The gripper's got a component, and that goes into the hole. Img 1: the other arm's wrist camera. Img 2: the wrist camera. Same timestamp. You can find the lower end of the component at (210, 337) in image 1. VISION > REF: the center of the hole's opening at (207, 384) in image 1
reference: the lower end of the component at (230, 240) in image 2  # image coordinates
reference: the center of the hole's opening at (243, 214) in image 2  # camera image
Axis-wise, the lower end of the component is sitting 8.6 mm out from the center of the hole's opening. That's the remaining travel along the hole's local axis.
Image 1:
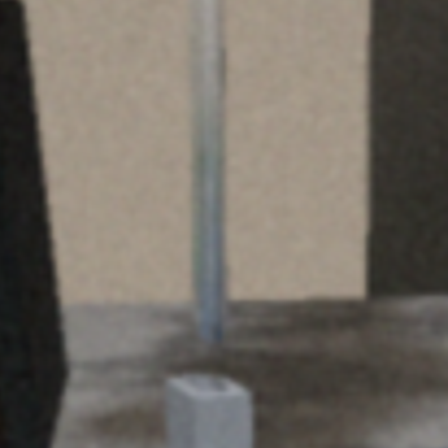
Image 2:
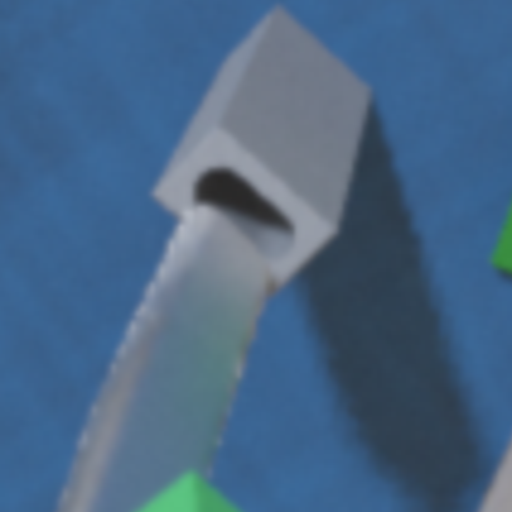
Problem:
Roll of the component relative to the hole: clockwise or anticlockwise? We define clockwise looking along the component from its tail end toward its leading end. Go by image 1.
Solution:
Clockwise
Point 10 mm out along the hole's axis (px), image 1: (207, 330)
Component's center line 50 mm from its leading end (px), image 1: (206, 52)
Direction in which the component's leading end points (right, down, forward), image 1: [0.01, 0.97, 0.23]
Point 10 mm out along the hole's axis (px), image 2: (233, 241)
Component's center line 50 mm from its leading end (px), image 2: (161, 416)
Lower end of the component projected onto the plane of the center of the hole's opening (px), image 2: (239, 217)
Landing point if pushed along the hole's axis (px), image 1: (210, 384)
